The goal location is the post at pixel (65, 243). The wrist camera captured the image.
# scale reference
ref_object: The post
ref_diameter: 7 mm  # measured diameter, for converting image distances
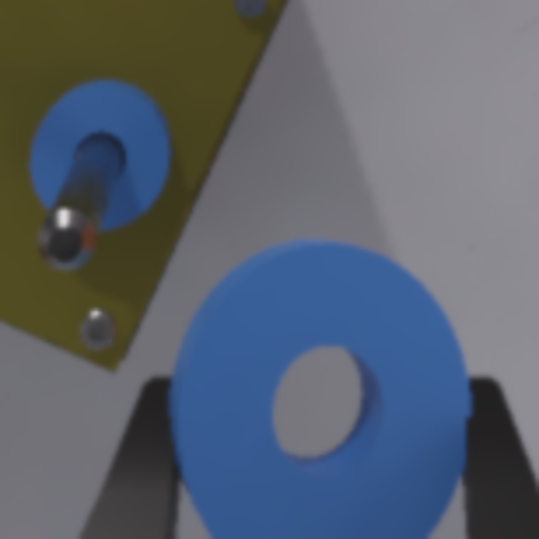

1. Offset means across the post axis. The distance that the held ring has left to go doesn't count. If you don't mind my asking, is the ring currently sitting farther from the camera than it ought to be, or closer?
closer

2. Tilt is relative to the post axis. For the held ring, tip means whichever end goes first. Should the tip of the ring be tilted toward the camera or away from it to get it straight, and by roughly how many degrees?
Toward the camera, 15.2°

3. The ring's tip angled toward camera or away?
away
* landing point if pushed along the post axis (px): (276,182)

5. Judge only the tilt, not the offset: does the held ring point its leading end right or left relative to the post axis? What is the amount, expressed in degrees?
left, 6.1°
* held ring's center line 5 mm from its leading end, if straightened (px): (315,428)
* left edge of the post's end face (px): (48,242)
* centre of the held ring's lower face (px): (310,394)
